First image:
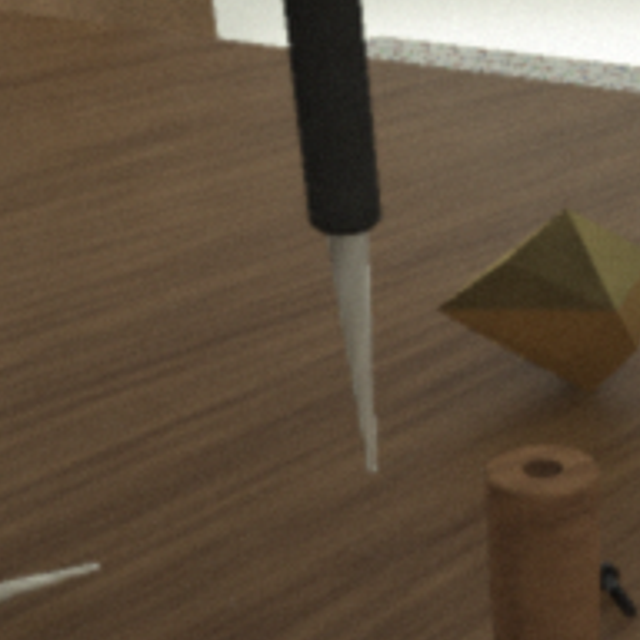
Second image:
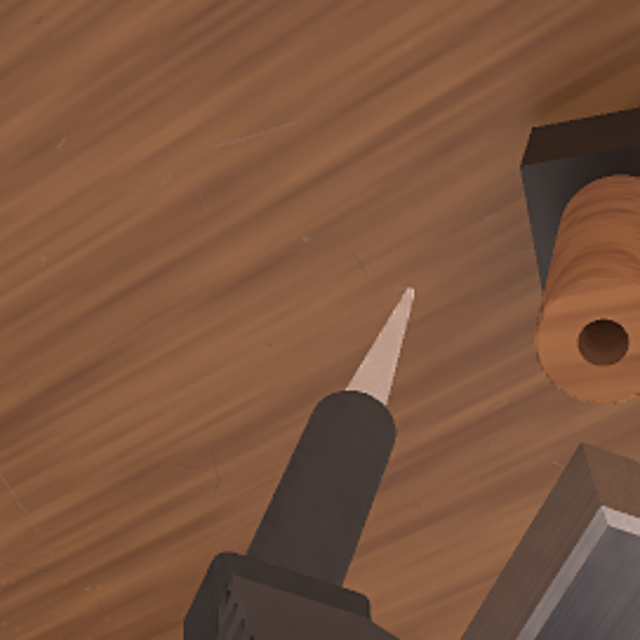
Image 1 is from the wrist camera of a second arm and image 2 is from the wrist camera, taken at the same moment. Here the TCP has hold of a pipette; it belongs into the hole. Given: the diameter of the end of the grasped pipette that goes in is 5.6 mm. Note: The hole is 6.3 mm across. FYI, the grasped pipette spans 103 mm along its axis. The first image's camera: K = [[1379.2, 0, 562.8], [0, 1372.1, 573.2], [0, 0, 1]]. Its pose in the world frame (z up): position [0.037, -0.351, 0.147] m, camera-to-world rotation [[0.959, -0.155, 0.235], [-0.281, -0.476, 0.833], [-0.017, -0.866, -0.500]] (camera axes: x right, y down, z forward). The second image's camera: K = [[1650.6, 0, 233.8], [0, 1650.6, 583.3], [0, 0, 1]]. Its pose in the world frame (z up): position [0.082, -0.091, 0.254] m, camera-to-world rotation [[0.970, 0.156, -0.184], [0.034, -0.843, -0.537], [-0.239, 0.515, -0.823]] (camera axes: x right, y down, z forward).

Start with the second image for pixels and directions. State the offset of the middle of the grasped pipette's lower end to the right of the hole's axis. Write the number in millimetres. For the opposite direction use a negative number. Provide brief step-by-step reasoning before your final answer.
Tip at x=410, y=292, hole at x=603, y=342
Gap along the axis ≈ 1.5 mm
Pushed straight in, it lands at x=411, y=287
Its miss has a component of 199.2 px left
Scale that way ≈ 8.08 px/mm
Offset = 199.2 / 8.08 = 24.7 mm
Answer: -24.7

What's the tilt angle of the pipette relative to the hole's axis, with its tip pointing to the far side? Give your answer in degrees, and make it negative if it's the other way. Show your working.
Tip at x=410, y=292
50 mm back along its center line: x=327, y=490
If it were straight, that would be at x=334, y=477
The difference has a component of 14.6 px to the far side
At about 8.72 px/mm, that's 14.6 / 8.72 = 1.7 mm
Its rear end leans asin(1.7 / 50) = 2° that way, so its tip points to the near side
Answer: -2

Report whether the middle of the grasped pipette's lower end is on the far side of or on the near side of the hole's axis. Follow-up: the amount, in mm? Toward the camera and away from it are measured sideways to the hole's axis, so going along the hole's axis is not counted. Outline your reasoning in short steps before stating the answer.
The second image: tip at x=410, y=292, hole at x=603, y=342
The first image: tip at x=372, y=470, hole at x=542, y=468
Let g be the gap along the axis, d the offset away from the second image's camera, and s the offset to the right in the second image
s ≈ -24.6 mm
In the second image it looks -3.7 mm out along the axis: 0.39 g + 0.91 d + 0.14 s = -3.7
In the first image it looks 0.3 mm out along the axis: 0.9 g - 0.43 d + 0.06 s = 0.3
Solving: g = 1.5 mm, d = -0.9 mm
Answer: 0.9 mm to the near side
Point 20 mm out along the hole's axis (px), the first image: x=538, y=339
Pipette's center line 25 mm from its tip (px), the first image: x=354, y=306
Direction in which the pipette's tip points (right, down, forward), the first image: [0.02, 0.85, 0.53]
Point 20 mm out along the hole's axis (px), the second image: x=593, y=412
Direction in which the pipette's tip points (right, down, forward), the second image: [0.25, -0.54, 0.80]
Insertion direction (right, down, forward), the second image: [0.24, -0.51, 0.82]
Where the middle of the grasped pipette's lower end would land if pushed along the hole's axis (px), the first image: x=372, y=479

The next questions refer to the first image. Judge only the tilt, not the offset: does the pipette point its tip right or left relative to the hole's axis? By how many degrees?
0 deg
